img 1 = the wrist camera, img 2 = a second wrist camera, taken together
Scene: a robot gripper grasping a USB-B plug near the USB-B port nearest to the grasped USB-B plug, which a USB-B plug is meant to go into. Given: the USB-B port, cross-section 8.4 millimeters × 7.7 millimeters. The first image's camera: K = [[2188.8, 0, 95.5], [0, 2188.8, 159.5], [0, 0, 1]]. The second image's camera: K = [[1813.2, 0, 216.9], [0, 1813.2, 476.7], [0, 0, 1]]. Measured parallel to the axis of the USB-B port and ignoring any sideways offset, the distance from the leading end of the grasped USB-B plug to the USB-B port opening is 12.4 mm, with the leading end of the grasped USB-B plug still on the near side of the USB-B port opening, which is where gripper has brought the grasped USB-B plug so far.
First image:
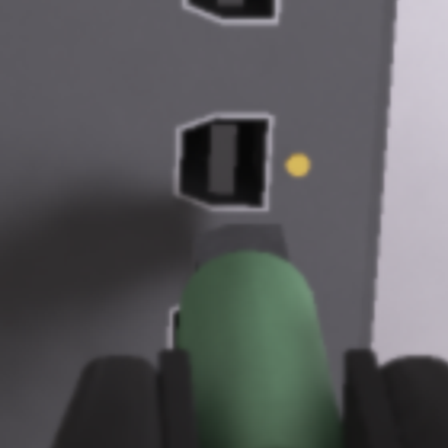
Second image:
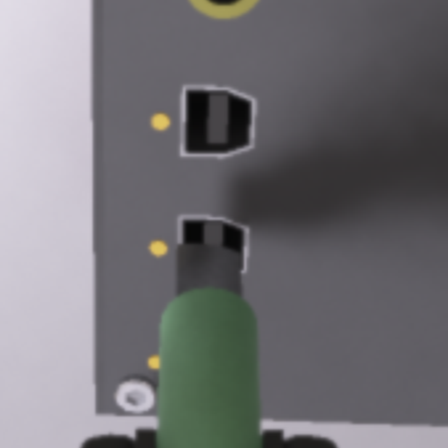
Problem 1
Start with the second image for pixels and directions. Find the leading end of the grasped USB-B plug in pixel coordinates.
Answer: [208, 272]

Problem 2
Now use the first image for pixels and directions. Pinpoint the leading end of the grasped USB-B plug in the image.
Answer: [236, 266]

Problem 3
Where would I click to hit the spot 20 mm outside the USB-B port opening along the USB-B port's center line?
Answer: [240, 246]

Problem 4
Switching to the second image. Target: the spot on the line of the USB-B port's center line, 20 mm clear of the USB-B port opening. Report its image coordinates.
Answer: [211, 346]

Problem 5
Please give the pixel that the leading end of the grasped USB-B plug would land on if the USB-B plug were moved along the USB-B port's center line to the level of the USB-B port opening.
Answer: [210, 214]

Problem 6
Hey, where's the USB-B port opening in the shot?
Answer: [212, 248]

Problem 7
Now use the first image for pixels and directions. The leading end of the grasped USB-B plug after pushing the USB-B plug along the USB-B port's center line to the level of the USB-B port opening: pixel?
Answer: [226, 213]

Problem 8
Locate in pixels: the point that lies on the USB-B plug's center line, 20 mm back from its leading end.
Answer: [252, 368]

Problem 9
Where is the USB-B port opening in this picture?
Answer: [223, 162]

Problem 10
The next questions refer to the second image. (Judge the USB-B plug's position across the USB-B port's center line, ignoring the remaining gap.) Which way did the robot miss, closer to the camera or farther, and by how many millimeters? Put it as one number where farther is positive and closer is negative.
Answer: -4.9 mm

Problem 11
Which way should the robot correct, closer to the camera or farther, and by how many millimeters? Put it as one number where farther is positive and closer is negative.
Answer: +4.9 mm

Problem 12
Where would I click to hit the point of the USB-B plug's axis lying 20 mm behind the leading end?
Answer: [209, 378]

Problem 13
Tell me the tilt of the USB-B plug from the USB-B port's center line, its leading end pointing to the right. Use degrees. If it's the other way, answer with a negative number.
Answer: -1

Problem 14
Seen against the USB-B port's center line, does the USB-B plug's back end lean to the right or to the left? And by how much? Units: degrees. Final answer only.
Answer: 1 deg right
